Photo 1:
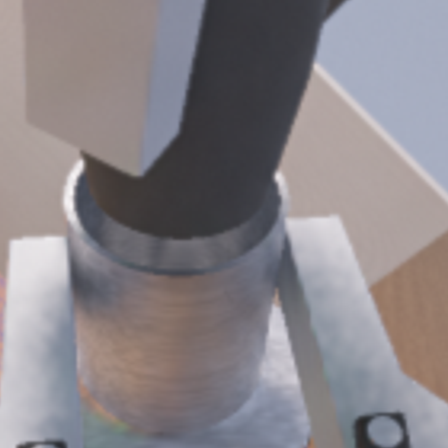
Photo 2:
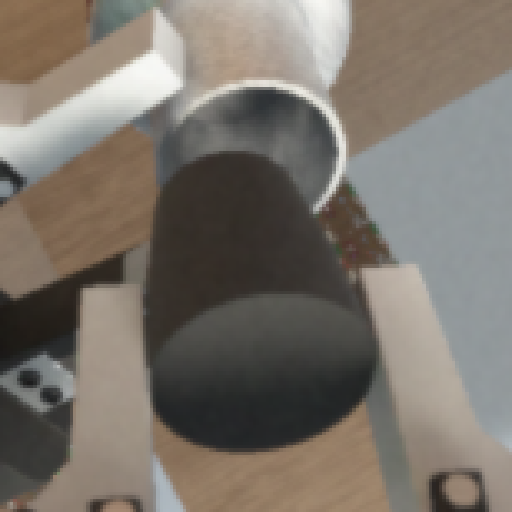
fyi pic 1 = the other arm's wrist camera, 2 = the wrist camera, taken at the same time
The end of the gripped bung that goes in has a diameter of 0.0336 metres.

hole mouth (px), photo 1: (176, 193)
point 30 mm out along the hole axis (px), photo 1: (182, 31)
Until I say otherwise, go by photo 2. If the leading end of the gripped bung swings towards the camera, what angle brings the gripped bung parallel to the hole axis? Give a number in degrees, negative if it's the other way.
0
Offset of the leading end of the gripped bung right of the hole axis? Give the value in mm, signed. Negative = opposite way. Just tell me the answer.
-6
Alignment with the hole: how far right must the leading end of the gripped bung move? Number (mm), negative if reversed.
6
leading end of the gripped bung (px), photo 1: (179, 175)
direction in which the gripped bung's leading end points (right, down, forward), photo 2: [-0.10, -0.70, 0.71]
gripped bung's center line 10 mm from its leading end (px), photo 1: (181, 121)
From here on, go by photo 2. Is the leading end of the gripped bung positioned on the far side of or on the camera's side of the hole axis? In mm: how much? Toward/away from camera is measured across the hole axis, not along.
2 mm to the far side
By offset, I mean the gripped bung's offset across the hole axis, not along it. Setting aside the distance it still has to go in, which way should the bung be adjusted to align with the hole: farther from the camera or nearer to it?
Nearer
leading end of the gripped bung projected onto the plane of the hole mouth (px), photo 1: (177, 222)
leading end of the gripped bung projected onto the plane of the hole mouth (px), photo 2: (220, 182)
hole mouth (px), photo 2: (250, 166)
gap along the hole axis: 10 mm
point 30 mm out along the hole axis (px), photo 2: (275, 271)
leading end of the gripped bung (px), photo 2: (226, 213)
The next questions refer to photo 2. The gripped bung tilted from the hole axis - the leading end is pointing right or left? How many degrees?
1° left
